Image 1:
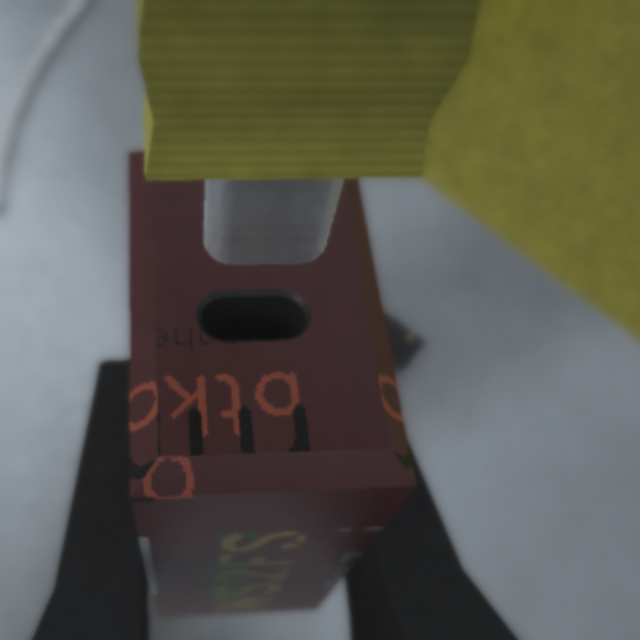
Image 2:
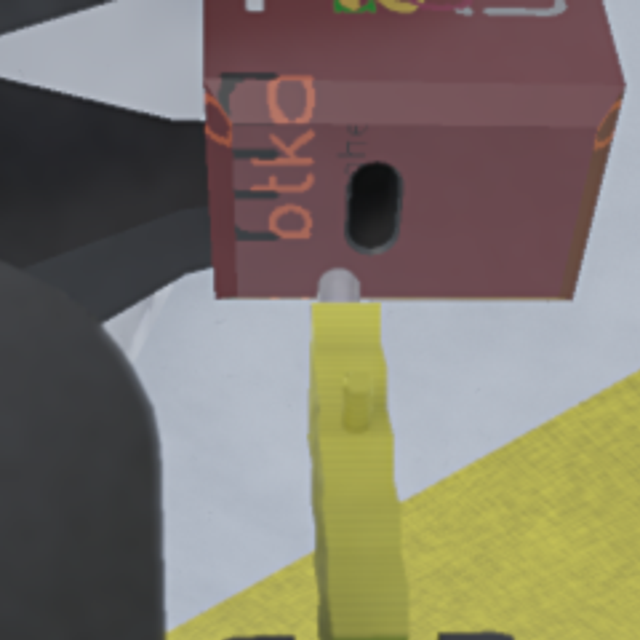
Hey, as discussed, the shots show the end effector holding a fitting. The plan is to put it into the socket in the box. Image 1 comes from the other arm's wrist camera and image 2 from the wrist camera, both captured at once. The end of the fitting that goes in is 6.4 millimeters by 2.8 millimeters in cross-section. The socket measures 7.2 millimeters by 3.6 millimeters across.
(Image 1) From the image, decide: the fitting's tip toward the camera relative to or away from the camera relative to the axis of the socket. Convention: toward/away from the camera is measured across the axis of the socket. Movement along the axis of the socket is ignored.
toward

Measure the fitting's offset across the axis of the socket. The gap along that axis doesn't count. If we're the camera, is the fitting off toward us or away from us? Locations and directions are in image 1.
toward us

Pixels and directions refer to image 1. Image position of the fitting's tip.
(264, 244)

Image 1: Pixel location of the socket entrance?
(253, 315)

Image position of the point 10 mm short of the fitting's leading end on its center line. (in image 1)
(290, 74)

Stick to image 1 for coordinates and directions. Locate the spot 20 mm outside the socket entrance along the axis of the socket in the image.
(292, 45)

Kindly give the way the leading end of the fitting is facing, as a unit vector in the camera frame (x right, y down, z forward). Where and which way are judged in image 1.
[-0.05, 0.42, 0.91]

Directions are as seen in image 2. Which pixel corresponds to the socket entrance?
(373, 209)

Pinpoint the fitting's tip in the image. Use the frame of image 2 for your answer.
(337, 305)

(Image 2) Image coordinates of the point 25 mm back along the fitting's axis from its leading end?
(357, 594)

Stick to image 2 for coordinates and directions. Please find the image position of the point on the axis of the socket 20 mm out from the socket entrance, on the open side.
(393, 404)

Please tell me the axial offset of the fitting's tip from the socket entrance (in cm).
1.12 cm

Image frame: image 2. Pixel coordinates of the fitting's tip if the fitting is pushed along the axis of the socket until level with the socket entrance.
(329, 201)

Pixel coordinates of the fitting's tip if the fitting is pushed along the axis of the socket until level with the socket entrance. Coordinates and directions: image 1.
(248, 357)
